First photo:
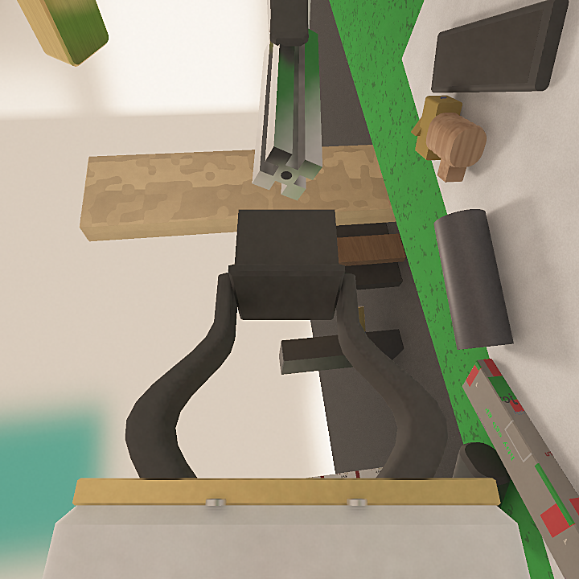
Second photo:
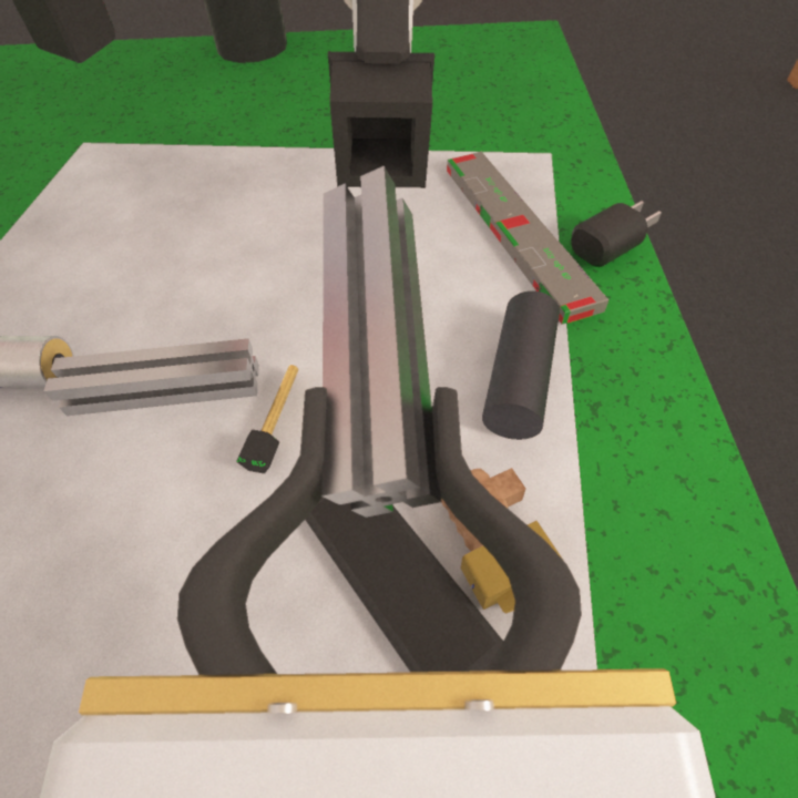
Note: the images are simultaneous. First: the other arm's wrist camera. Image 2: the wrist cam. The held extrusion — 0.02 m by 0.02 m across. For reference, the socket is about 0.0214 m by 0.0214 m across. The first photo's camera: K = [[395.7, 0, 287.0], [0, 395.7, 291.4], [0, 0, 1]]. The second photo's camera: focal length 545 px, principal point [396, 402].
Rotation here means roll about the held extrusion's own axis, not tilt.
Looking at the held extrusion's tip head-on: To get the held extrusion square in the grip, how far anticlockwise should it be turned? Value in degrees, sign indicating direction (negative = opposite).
27
